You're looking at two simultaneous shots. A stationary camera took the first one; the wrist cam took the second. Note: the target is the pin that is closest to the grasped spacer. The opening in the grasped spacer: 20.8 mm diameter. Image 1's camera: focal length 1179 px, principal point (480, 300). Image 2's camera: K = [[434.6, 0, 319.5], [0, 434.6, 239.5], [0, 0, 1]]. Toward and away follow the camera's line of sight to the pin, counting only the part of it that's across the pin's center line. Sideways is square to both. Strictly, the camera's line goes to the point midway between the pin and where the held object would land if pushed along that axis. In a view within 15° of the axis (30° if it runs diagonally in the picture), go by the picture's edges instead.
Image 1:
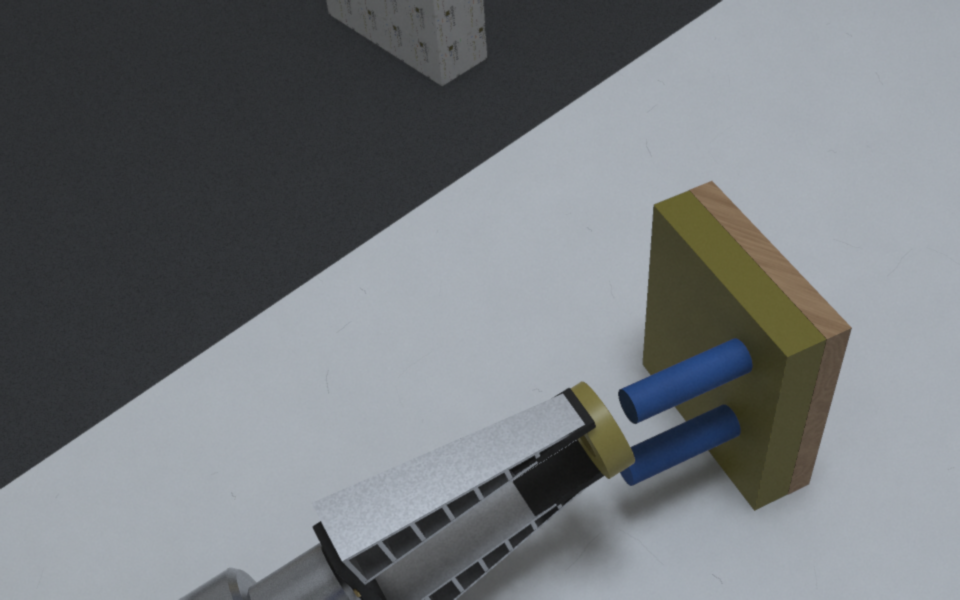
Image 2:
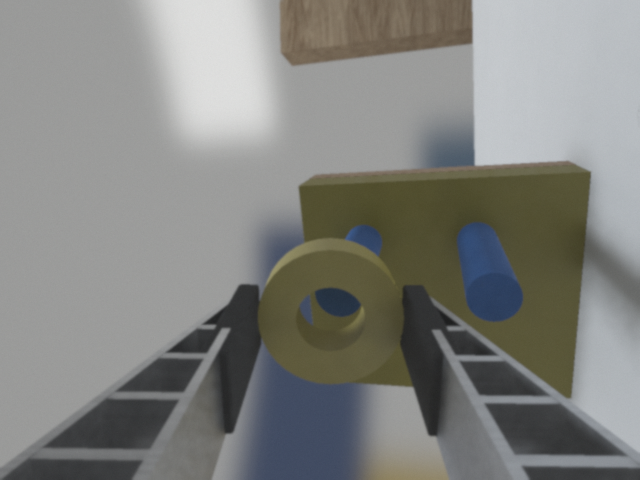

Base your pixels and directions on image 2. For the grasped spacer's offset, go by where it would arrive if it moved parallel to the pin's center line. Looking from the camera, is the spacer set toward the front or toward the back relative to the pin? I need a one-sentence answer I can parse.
It is set toward the front.
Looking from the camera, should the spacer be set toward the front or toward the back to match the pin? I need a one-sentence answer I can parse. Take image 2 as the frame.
It should be set toward the back.
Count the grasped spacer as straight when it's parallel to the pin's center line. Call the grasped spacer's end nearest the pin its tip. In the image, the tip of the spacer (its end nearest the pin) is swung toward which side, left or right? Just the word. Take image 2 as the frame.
left
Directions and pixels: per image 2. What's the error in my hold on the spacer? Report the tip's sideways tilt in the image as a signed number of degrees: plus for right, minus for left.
-10°
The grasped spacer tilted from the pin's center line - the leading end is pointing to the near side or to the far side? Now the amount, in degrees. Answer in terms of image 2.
far side, 8°
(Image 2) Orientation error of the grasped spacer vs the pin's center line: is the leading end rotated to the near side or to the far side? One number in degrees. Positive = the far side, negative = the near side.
+8
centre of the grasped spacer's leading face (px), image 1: (608, 421)
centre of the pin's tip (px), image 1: (627, 406)
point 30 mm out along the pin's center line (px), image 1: (570, 432)
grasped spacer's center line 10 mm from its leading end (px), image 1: (589, 433)
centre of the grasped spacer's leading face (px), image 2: (330, 301)
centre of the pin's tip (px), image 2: (338, 294)
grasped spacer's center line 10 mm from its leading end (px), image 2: (330, 314)
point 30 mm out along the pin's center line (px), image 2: (317, 337)
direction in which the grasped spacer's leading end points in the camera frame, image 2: [0.02, -0.26, 0.97]
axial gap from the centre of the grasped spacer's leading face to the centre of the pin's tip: 12.2 mm
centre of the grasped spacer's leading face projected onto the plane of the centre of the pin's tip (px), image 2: (338, 287)
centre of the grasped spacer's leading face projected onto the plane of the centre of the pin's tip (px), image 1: (631, 411)
